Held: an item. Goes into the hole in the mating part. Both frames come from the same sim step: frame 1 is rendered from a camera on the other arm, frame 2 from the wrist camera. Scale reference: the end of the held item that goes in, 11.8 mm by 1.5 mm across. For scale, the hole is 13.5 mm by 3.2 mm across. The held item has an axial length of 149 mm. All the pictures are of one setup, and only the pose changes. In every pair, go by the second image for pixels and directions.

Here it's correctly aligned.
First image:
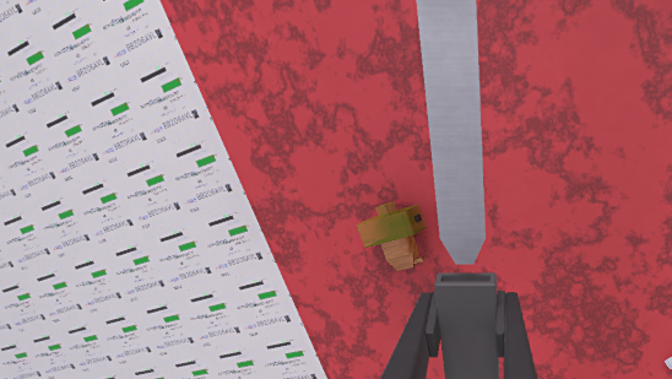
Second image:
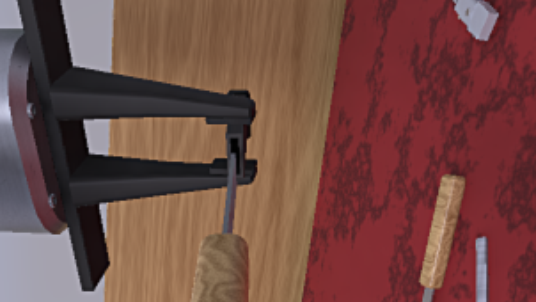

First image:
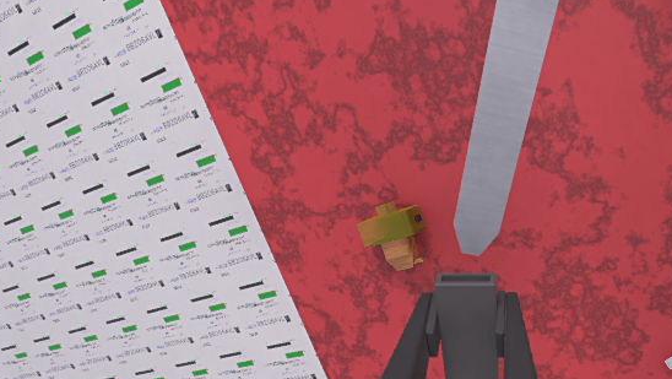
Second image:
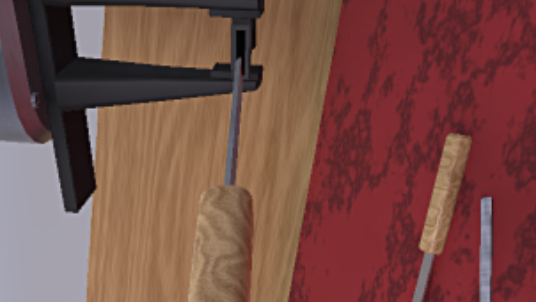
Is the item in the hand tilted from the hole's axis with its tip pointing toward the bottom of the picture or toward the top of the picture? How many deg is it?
14° up
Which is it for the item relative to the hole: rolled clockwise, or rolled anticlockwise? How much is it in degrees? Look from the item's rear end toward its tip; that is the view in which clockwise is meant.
2° anticlockwise
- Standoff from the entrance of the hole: 7.6 mm

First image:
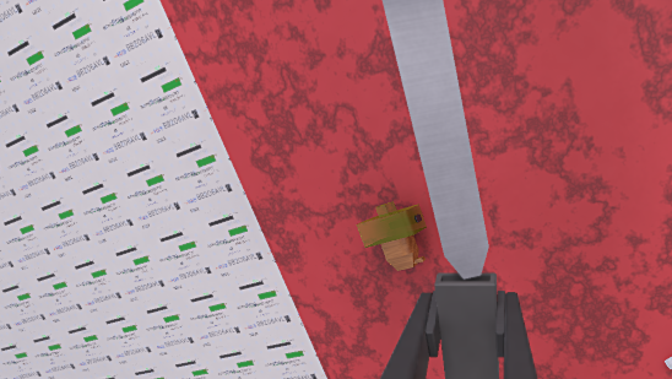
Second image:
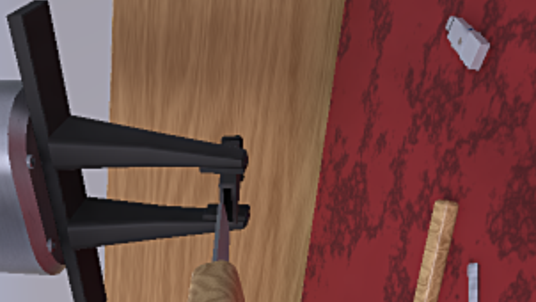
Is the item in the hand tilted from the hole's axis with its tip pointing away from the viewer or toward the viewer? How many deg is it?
8° away
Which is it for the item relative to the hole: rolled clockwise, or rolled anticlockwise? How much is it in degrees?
11° anticlockwise
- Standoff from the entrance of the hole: 1.3 mm

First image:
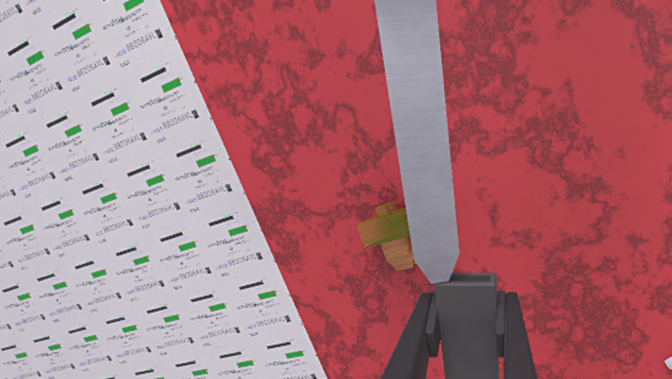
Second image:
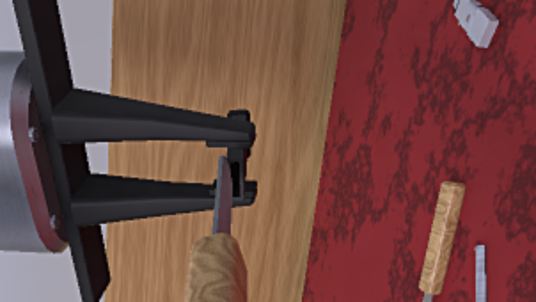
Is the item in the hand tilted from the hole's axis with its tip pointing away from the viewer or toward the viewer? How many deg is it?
1° away
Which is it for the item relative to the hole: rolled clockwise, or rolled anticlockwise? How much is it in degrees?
14° anticlockwise
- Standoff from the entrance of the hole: 0.7 mm

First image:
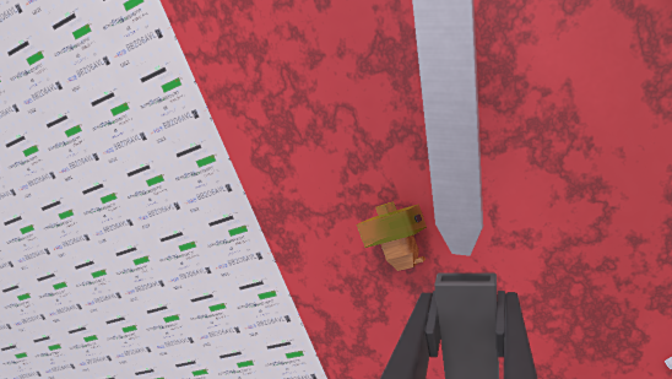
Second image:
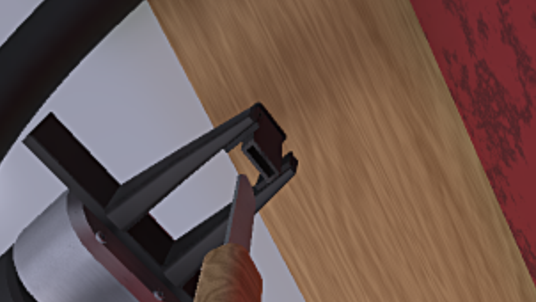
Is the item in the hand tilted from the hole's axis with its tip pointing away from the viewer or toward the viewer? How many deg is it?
0°
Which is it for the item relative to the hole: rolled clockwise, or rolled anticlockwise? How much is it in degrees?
13° clockwise
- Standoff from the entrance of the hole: 10.6 mm

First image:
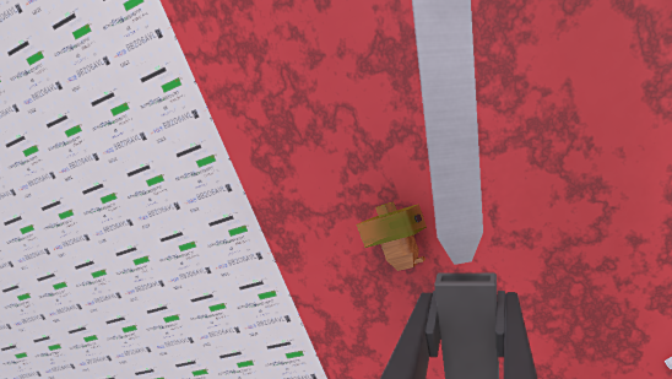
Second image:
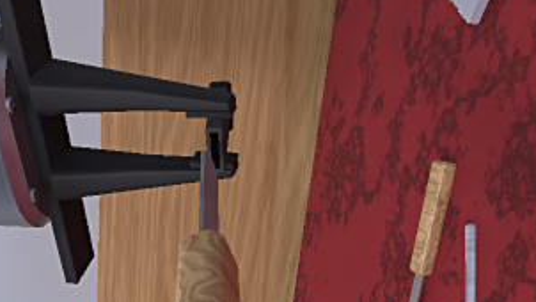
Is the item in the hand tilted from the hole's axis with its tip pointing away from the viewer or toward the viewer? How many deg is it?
2° away
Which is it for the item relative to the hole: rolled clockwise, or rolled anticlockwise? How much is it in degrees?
19° anticlockwise
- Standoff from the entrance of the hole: 5.9 mm
